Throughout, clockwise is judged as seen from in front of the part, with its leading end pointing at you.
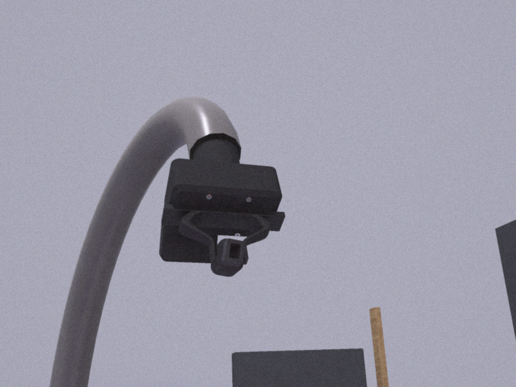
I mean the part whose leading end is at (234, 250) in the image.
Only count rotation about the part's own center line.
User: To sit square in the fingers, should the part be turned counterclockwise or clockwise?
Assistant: Counterclockwise
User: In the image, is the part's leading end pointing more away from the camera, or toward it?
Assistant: Toward
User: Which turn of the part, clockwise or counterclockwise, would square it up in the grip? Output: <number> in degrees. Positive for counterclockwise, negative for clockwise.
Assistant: 8
